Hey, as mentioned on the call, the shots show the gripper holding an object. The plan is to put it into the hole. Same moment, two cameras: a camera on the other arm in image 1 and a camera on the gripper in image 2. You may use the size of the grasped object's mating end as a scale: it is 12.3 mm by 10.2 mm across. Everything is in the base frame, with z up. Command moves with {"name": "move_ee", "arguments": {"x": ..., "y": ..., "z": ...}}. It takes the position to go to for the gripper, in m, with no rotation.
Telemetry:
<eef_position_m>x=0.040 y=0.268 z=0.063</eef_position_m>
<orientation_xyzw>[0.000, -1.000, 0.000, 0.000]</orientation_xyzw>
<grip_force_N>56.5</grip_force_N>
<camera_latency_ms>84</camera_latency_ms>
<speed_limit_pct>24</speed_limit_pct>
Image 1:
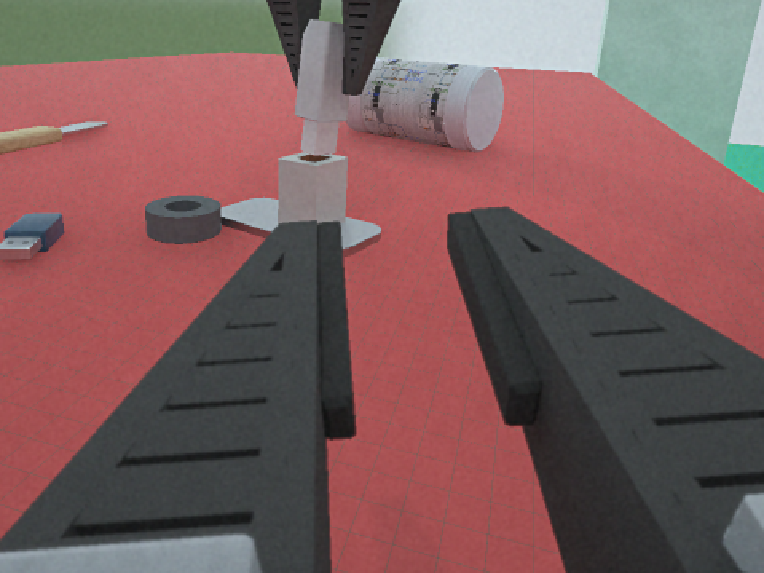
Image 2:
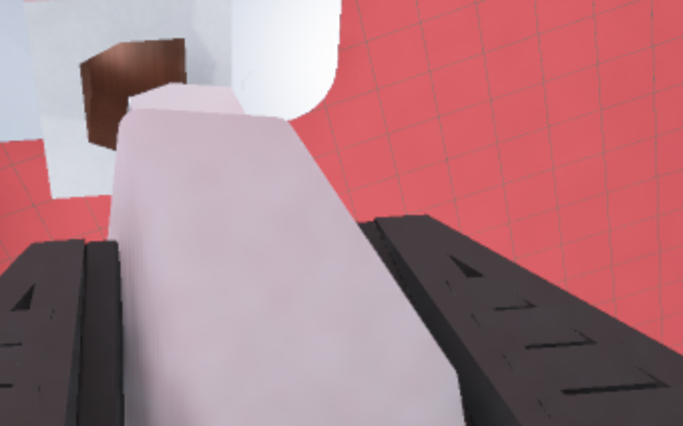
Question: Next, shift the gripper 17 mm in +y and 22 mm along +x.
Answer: {"name": "move_ee", "arguments": {"x": 0.062, "y": 0.285, "z": 0.063}}
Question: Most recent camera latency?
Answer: 84 ms
